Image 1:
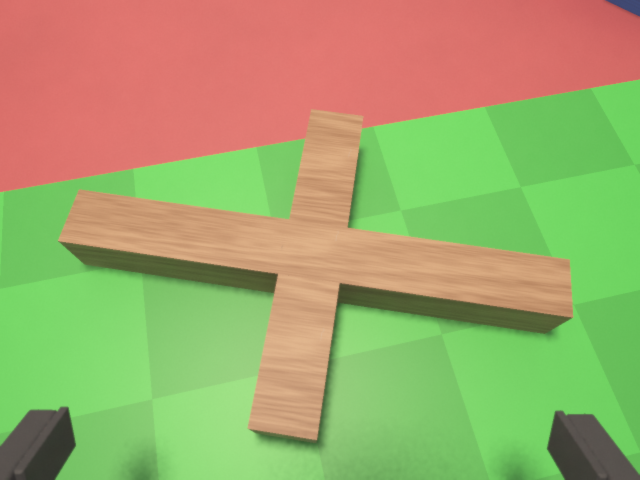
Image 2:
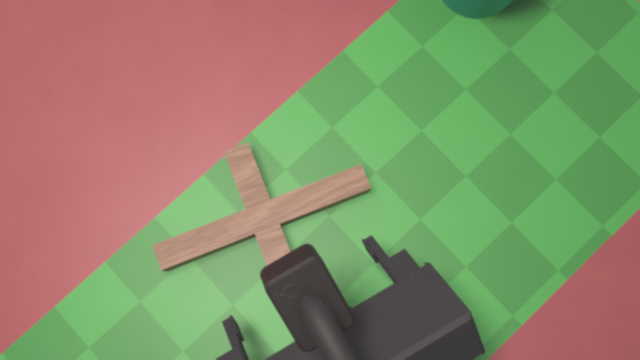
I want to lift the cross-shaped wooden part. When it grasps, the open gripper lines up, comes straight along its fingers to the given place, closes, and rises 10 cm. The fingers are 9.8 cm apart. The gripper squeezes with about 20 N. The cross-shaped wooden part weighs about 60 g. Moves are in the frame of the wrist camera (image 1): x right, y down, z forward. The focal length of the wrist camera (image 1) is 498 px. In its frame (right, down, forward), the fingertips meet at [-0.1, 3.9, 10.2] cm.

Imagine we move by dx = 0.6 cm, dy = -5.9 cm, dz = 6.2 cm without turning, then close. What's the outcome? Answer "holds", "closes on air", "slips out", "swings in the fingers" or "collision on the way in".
closes on air
